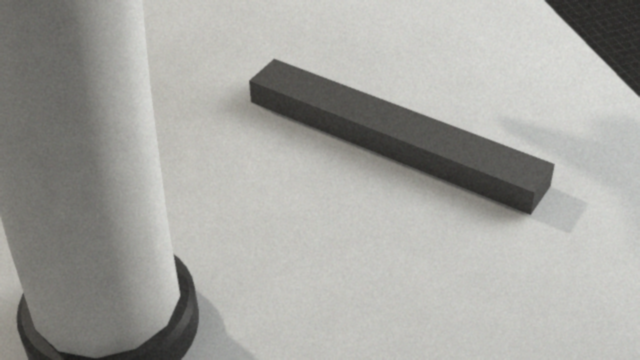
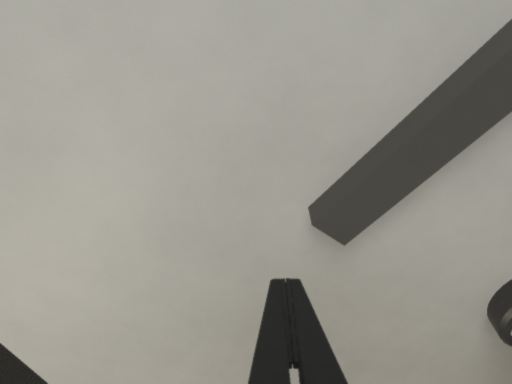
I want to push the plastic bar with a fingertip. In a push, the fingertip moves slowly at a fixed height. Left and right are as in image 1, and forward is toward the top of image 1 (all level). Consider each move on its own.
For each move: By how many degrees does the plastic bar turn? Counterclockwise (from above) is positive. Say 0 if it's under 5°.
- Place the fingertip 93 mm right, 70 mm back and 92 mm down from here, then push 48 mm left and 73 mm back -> -31
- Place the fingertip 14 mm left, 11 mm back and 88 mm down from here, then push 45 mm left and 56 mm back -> 21
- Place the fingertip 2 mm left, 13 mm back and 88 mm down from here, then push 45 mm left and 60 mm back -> 22
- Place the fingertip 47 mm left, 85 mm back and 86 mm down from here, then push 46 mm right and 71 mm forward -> -30
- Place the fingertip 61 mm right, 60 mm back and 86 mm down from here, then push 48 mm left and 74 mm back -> -35
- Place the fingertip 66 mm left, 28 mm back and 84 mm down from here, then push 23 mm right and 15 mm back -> 0
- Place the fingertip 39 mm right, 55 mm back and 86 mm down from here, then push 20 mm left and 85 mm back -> 32
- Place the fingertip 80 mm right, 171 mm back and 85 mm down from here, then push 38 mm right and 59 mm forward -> 23
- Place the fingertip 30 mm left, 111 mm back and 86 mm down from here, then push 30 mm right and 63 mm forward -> -21
